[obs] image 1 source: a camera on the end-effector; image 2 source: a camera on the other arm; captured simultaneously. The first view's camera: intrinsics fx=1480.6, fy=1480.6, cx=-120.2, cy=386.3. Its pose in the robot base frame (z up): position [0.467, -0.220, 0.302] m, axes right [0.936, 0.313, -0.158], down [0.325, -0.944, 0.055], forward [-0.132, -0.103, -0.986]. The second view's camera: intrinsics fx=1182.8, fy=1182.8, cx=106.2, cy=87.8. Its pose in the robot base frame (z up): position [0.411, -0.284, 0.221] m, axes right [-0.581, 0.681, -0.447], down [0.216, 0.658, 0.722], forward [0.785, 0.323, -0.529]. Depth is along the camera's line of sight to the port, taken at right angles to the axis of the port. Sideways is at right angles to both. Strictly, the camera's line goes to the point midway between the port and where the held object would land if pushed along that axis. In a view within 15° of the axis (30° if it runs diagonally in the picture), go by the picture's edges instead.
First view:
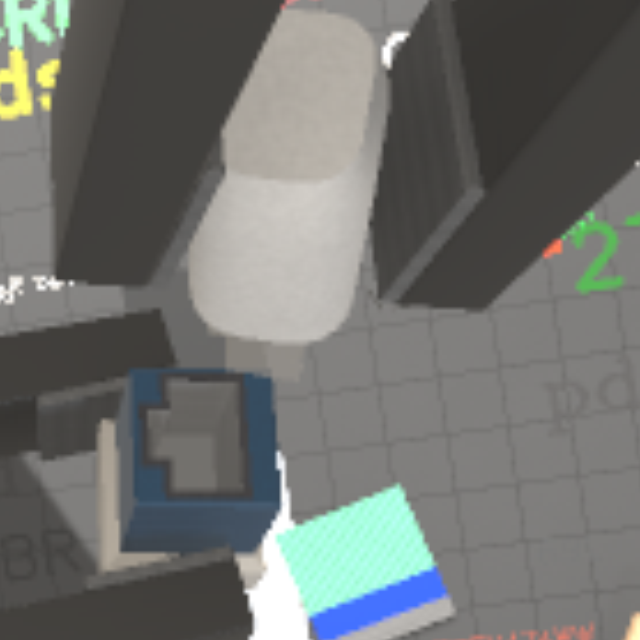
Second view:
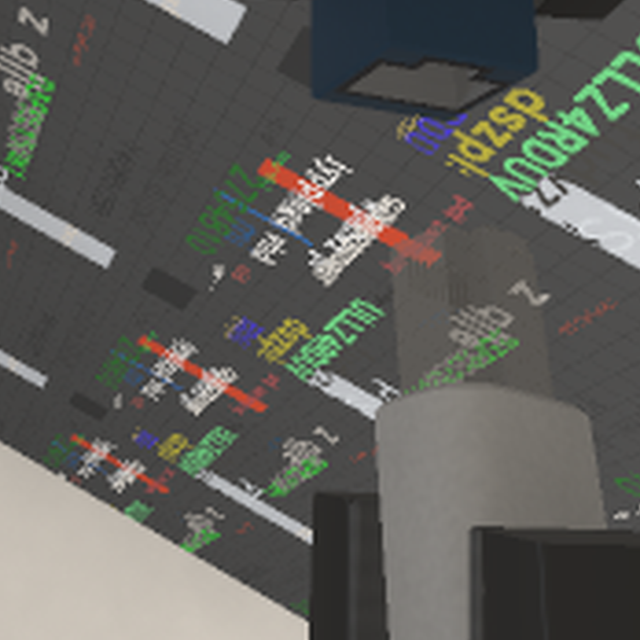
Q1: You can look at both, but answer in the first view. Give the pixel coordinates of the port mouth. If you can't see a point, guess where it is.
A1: [205, 435]
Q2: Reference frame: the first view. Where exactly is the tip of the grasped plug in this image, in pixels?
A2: [272, 320]
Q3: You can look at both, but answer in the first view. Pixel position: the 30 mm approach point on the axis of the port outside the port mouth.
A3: [260, 299]
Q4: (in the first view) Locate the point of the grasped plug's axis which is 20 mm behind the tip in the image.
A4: [280, 222]
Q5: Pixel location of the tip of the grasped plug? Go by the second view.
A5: [461, 249]
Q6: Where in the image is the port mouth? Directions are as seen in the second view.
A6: [421, 87]
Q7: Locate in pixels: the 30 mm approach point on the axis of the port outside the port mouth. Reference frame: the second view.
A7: [436, 423]
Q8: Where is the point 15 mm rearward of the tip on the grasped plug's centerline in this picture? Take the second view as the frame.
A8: [479, 410]
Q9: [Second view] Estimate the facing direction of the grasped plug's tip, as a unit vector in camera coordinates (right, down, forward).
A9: [0.05, -0.86, 0.51]
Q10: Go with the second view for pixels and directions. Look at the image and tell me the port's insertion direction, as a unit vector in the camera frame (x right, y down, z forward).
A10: [0.05, -0.93, 0.37]
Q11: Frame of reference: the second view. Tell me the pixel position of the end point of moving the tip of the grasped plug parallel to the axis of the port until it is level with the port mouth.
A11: [453, 113]
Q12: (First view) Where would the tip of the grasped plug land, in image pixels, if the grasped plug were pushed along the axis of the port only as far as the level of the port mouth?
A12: [247, 378]
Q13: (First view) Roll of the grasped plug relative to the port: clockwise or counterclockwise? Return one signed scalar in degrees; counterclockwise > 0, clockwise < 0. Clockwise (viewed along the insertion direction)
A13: -13.2
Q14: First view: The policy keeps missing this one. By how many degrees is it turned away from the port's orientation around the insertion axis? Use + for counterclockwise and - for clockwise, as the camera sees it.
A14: -13.2°
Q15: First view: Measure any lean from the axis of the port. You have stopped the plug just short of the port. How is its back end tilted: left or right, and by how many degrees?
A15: Left, 7.2°
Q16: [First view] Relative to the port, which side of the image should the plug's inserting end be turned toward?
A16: Left
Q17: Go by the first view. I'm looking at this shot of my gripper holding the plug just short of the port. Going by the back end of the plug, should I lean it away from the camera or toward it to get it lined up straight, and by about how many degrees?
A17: Away from the camera, 5.9°
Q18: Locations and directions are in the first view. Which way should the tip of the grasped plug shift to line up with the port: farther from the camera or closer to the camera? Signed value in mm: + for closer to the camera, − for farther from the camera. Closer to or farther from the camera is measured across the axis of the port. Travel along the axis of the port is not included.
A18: 7.6
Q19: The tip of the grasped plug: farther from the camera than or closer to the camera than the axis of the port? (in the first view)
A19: farther
